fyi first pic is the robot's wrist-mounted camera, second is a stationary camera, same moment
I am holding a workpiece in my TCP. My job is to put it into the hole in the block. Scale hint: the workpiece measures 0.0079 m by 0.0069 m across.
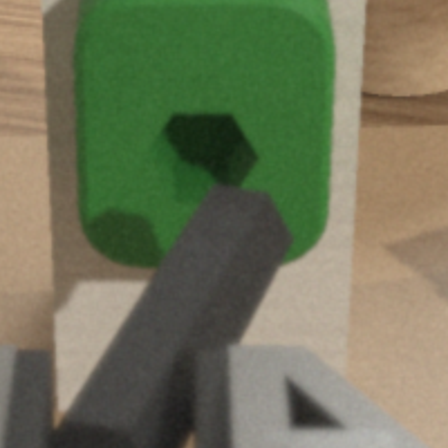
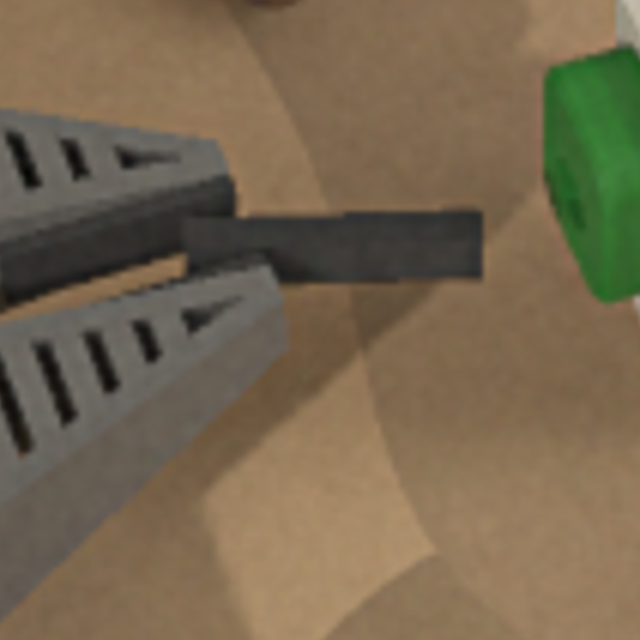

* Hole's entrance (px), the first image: (201, 158)
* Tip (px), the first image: (240, 230)
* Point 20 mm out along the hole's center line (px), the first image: (204, 296)
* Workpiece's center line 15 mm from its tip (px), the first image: (177, 338)
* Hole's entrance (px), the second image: (570, 195)
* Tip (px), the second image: (482, 244)
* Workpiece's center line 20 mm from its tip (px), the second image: (287, 250)
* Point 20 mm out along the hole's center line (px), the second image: (387, 248)
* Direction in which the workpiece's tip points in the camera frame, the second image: [1.00, -0.03, 0.07]
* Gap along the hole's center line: 10.7 mm
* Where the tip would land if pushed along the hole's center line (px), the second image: (579, 216)
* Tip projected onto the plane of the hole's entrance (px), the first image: (236, 160)
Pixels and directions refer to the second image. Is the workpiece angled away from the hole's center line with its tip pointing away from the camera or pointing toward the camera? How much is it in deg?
Toward, 10°
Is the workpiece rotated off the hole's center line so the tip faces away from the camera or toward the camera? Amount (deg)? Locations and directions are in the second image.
Toward, 10°
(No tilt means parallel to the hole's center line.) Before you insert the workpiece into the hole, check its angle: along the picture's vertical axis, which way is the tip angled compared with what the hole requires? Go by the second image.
Down
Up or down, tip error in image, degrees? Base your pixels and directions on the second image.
Down 14°
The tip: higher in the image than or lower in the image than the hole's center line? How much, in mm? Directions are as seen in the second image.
Lower, 2.3 mm
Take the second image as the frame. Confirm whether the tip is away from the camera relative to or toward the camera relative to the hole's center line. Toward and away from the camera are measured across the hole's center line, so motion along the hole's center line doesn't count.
Toward
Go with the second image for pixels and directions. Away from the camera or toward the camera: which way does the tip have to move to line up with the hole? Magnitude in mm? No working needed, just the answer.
Away, 1.4 mm
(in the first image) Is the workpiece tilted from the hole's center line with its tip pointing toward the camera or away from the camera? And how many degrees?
Away, 1°
